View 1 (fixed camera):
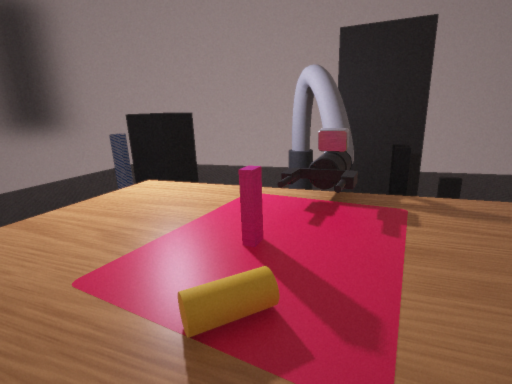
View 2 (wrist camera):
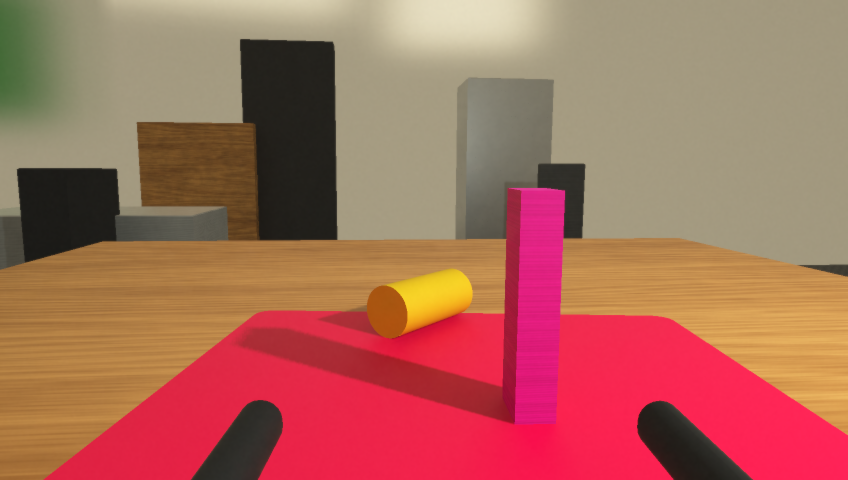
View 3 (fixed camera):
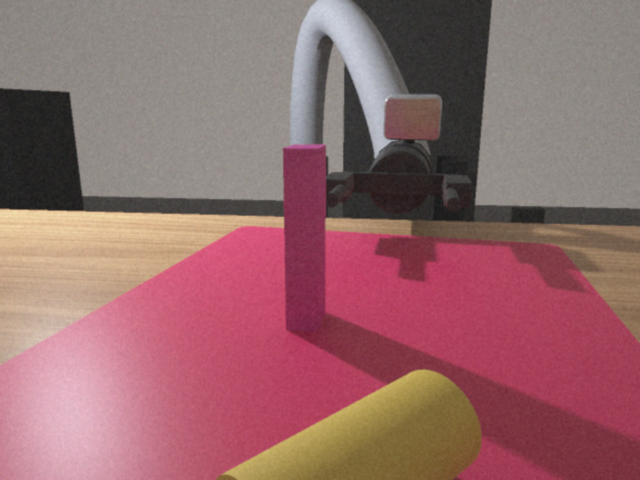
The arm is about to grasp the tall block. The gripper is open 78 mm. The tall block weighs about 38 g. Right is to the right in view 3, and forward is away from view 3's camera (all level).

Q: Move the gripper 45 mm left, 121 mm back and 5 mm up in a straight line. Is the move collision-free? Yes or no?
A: Yes
